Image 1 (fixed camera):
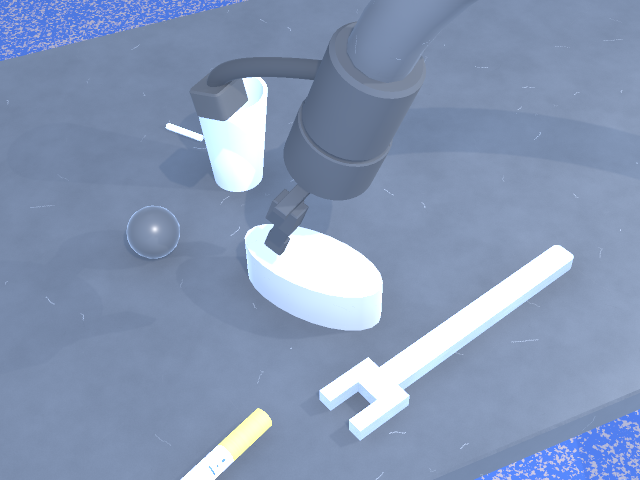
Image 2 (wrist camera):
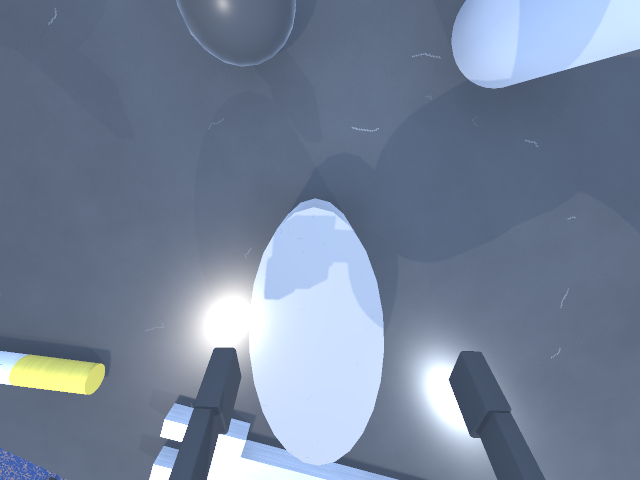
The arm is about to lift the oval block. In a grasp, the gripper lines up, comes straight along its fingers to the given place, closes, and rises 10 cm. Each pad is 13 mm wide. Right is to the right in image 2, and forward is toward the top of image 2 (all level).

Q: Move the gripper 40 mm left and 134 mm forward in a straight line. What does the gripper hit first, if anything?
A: Nothing
